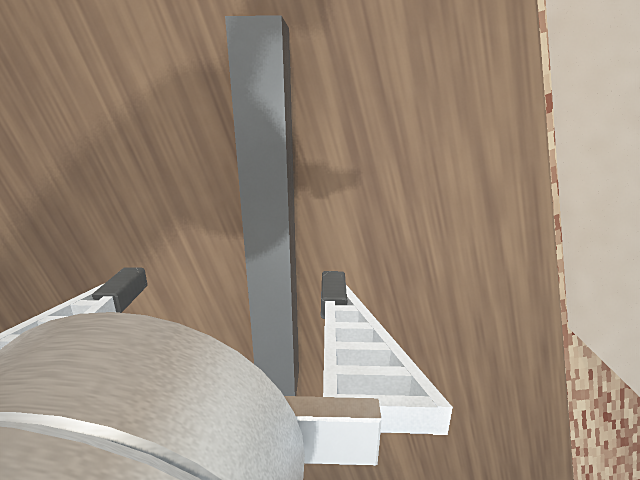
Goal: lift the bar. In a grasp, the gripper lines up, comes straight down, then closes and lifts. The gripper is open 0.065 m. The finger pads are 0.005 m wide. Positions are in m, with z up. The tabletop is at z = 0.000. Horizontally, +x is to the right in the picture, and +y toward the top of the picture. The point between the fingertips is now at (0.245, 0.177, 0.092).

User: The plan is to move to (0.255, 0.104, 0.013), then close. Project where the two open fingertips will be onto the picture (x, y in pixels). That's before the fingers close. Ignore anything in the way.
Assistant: (238, 322) and (339, 324)

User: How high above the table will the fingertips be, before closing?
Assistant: 0.013 m

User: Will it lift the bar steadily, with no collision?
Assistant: Yes
